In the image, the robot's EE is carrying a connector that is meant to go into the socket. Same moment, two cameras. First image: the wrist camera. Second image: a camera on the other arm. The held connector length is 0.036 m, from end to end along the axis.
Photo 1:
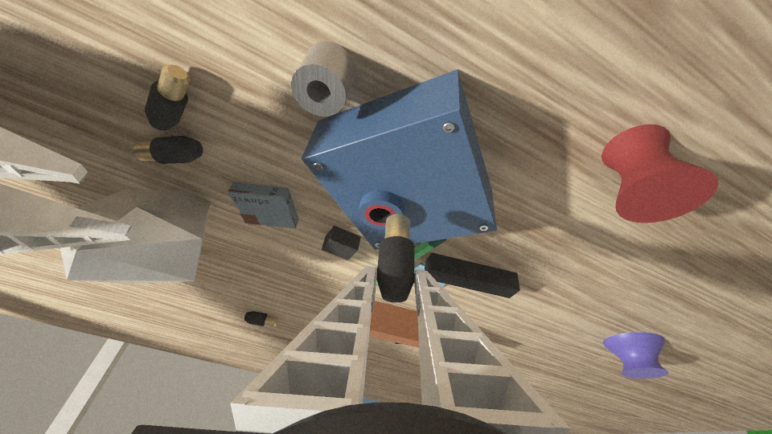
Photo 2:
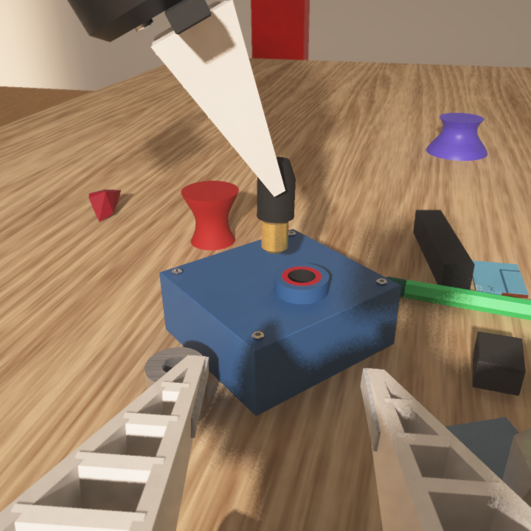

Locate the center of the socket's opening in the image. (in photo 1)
(380, 215)

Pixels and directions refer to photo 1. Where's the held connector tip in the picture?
(398, 218)

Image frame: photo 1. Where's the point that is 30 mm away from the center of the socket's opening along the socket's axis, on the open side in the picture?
(371, 271)

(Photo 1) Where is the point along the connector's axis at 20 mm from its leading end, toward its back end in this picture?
(396, 259)

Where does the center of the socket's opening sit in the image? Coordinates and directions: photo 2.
(301, 275)

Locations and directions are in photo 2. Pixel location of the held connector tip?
(274, 250)

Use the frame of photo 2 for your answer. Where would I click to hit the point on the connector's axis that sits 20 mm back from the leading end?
(275, 201)

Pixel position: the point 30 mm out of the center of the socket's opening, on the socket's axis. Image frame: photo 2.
(303, 204)

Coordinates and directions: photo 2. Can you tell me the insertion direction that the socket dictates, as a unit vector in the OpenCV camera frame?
[0.01, 0.88, 0.48]

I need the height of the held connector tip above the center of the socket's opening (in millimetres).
7.9

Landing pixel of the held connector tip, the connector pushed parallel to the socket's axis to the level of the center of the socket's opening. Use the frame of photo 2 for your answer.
(274, 267)

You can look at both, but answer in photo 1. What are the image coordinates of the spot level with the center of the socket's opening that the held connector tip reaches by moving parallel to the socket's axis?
(399, 205)

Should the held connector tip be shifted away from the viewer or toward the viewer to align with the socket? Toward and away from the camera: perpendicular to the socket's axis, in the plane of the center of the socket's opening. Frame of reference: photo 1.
Away

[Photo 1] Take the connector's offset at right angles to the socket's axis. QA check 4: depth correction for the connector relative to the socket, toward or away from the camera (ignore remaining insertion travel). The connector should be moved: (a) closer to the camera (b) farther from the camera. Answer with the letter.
b

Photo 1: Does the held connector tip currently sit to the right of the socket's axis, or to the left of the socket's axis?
Right

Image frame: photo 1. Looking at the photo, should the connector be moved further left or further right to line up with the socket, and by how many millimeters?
Further left, 8.1 mm

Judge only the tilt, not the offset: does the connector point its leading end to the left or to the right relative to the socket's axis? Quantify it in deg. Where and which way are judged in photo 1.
4° left

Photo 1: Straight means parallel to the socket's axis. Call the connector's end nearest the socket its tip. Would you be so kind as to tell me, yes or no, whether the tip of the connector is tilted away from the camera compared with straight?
No

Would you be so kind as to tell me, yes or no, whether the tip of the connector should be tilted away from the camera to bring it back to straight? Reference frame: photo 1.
Yes

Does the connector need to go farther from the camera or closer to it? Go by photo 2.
Closer to the camera, by 6.5 mm.

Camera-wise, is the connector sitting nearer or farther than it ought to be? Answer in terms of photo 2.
farther
